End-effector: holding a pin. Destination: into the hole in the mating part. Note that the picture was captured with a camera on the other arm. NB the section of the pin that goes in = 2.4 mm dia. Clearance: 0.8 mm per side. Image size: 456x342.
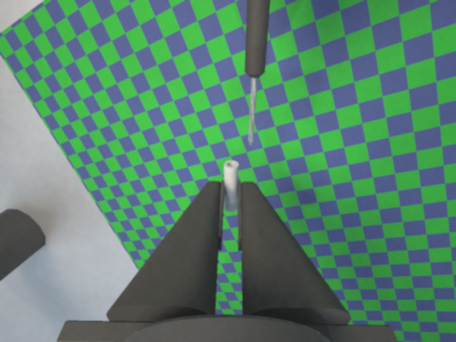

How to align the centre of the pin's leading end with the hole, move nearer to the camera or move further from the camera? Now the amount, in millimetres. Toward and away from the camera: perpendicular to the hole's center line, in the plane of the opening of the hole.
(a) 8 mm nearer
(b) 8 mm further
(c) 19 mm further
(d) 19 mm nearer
a
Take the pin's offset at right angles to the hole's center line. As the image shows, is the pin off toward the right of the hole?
Yes
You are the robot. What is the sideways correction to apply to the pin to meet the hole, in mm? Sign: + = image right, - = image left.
-9 mm
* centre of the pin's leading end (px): [250, 146]
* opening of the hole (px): [231, 164]
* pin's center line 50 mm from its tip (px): [257, 29]
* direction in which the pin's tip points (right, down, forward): [-0.01, 0.83, 0.56]
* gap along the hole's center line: 6 mm
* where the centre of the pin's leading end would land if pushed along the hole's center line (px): [249, 155]
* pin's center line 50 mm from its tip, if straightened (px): [257, 29]
